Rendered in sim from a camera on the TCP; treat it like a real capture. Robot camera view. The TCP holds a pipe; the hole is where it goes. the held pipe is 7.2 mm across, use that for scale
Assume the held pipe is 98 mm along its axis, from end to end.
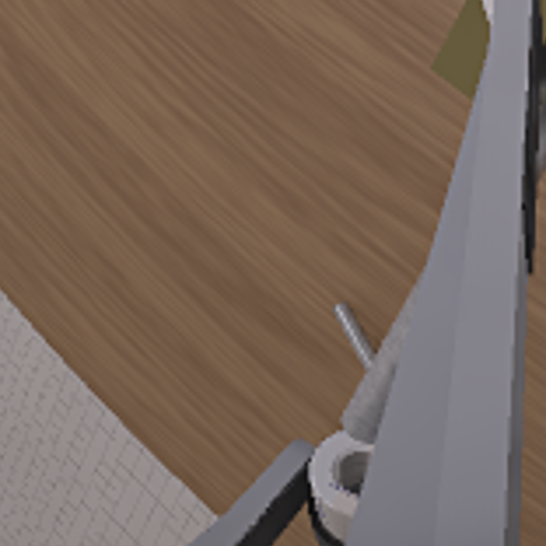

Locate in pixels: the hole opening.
[362, 471]
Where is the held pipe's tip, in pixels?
[365, 424]
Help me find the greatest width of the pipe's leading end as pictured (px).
49 px
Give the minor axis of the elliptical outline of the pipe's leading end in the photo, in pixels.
36 px
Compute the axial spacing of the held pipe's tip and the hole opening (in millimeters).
9.2 mm
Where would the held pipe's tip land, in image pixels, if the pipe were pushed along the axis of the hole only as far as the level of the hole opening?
[368, 448]
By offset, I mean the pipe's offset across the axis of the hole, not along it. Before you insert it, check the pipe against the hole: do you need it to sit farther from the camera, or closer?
Closer
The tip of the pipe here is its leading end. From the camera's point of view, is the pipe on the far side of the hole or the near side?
The far side
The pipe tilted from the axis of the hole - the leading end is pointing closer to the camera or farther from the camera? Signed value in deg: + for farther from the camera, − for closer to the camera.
-5.5
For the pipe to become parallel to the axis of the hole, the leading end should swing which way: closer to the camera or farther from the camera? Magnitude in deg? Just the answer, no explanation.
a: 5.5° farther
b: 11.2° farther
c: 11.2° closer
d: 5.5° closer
a
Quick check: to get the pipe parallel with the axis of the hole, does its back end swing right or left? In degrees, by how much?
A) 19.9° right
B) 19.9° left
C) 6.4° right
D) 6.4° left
B
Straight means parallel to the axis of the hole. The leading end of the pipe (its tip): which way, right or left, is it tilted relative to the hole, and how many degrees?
Left, 19.9°
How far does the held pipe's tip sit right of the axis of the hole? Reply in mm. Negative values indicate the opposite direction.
1.4
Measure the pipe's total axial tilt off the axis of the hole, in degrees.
20.6°
